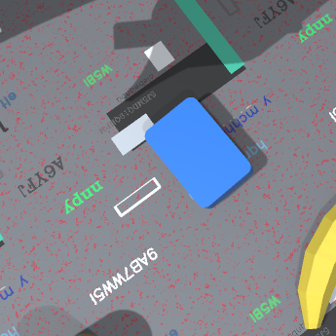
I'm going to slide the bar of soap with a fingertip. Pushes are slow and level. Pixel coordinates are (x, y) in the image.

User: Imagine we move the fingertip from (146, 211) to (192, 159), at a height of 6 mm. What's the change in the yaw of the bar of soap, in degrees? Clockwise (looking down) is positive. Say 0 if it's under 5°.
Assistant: 0
